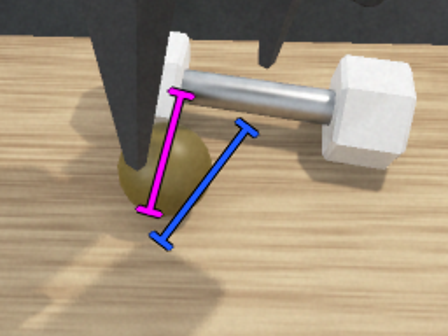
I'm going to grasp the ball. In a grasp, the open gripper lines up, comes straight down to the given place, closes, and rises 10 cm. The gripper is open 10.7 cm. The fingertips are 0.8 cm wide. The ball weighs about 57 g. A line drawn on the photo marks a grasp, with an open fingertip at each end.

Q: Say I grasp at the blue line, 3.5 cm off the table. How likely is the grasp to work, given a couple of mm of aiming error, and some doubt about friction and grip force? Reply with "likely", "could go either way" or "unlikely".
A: unlikely
